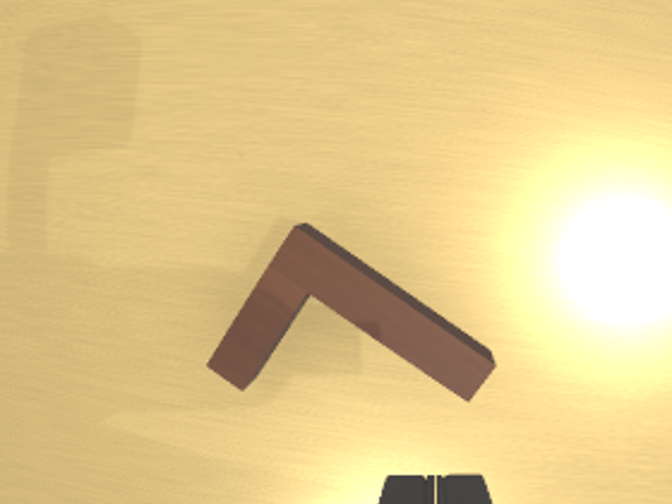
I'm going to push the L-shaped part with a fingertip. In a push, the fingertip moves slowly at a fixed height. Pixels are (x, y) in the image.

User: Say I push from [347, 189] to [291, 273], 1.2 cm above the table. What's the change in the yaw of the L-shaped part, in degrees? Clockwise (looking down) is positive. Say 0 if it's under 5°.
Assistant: -28

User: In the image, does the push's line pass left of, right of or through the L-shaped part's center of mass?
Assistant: Left of it

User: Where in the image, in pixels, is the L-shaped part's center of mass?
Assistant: [341, 315]
